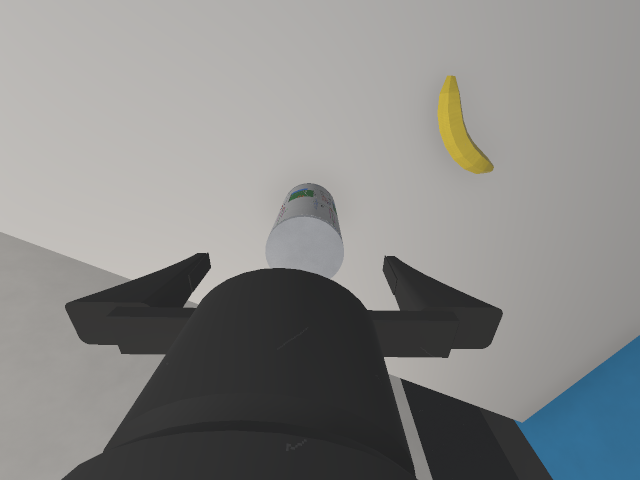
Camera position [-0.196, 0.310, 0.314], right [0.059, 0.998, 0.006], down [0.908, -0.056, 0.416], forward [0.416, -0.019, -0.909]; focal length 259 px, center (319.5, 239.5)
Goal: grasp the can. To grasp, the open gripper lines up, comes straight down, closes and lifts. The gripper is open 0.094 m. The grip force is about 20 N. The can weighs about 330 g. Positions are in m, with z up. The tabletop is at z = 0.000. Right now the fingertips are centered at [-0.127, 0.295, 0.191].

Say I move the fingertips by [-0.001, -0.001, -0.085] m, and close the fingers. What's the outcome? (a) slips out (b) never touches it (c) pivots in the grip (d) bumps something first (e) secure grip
a

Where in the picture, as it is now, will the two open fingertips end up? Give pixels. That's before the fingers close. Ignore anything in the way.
[246, 210] and [358, 212]

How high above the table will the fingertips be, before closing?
0.107 m
